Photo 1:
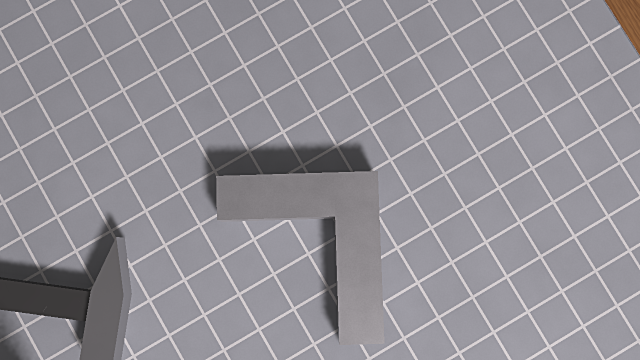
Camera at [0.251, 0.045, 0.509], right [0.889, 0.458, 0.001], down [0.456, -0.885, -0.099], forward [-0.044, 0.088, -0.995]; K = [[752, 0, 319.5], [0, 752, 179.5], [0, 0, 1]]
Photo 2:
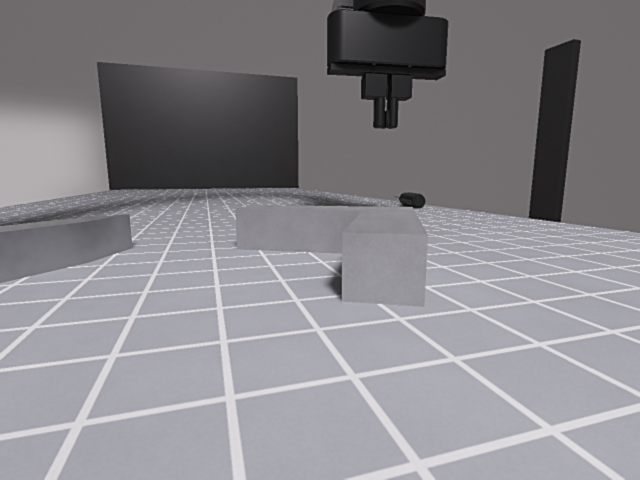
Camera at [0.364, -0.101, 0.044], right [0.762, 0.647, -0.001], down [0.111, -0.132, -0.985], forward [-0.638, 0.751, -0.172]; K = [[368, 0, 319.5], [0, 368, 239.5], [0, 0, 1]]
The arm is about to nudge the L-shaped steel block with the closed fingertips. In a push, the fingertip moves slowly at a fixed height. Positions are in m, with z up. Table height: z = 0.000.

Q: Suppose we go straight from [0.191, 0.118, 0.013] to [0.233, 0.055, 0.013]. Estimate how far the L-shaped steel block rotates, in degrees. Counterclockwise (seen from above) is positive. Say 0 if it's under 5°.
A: 21
